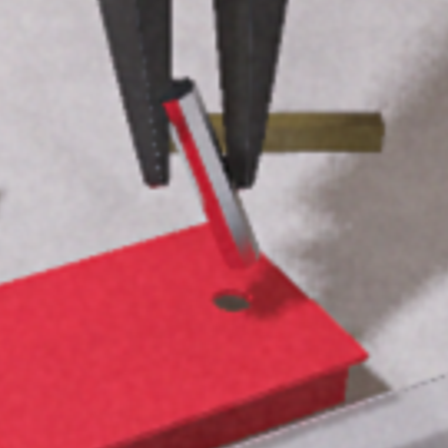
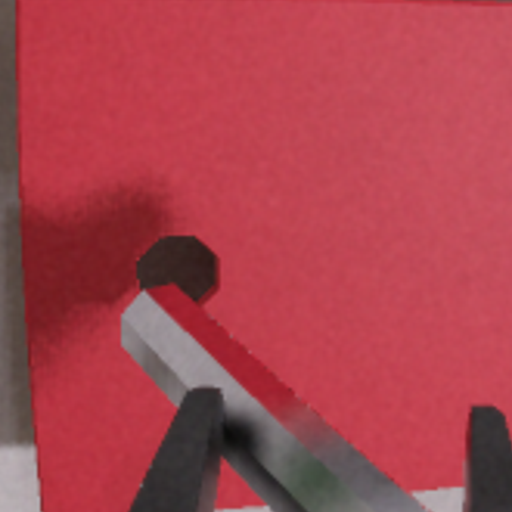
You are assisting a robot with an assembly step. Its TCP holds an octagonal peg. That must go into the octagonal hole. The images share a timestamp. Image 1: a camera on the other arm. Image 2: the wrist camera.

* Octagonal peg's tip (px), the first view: (242, 257)
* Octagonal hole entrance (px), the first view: (231, 299)
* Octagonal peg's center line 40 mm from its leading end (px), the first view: (188, 119)
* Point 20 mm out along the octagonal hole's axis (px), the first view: (236, 227)
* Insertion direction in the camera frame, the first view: [0.03, 0.79, 0.62]
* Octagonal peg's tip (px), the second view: (158, 322)
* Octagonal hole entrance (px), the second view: (178, 275)
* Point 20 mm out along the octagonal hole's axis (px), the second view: (200, 354)
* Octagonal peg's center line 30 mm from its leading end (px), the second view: (324, 488)
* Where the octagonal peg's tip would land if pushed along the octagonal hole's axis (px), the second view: (150, 285)
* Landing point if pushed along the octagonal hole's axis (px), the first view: (240, 293)
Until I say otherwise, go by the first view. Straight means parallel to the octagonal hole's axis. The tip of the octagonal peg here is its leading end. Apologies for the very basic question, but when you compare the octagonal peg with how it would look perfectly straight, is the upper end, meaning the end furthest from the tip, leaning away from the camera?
No
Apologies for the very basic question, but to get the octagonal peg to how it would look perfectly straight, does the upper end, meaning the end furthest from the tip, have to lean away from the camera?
Yes
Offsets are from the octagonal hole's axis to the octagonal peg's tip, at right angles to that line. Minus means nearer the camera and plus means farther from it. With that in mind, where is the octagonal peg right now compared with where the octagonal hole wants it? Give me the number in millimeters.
+2.5 mm
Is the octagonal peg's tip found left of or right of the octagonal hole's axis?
Right
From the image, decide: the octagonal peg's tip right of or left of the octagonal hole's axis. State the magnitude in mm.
Right, 1.9 mm
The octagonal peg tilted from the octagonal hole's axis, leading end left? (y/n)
No
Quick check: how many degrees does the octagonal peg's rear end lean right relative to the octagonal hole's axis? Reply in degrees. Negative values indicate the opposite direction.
-19
